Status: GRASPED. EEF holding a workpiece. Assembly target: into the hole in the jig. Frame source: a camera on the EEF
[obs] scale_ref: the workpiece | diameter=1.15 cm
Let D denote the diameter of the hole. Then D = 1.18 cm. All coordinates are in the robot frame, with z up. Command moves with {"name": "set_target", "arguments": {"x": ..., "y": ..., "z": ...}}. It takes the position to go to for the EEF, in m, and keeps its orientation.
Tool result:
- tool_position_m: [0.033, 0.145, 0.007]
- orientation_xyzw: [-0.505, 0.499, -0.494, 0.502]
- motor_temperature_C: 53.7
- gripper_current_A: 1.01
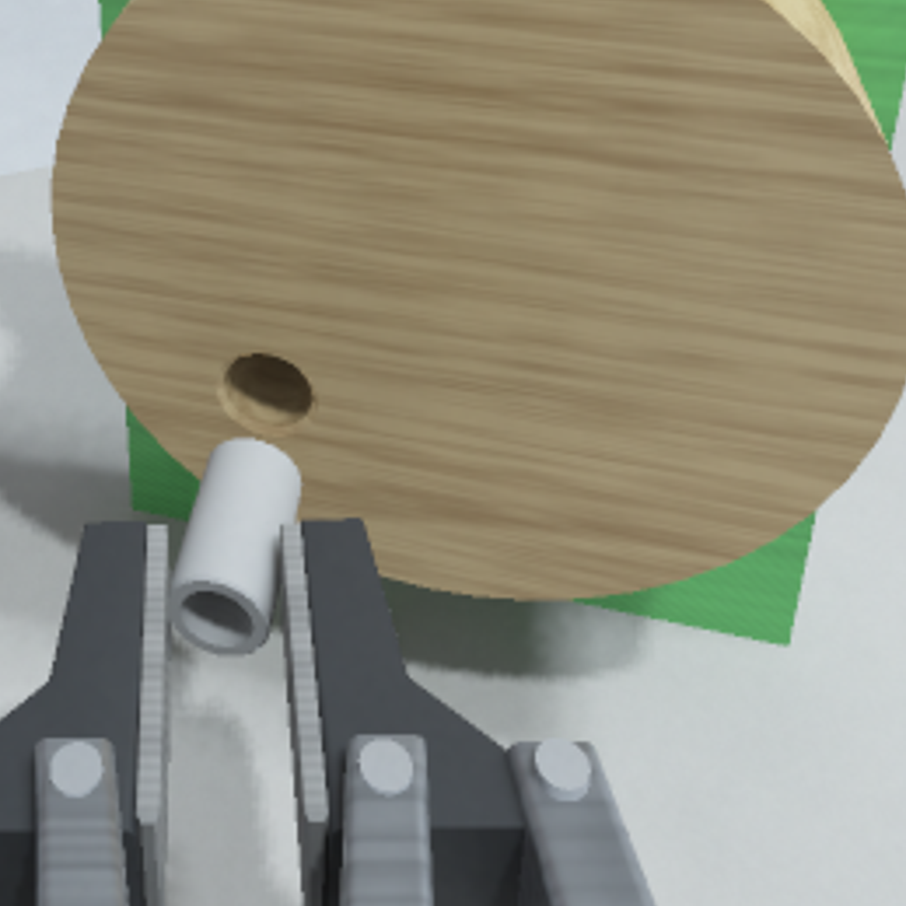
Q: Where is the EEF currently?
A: [0.033, 0.145, 0.007]
